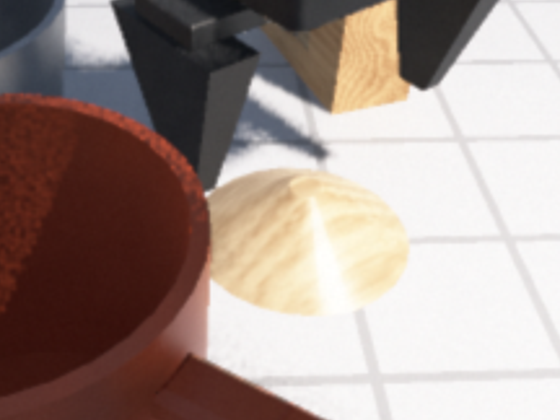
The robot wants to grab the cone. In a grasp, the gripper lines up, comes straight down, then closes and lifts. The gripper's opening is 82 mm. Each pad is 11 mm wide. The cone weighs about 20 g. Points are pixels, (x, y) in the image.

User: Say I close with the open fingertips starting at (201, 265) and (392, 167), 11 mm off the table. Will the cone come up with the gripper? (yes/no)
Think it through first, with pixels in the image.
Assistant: Way in: clear.
The fingers overlap it by 10 mm from their tips.
They meet a corner or a slope.
That's too steep for friction to hold.
Answer: no
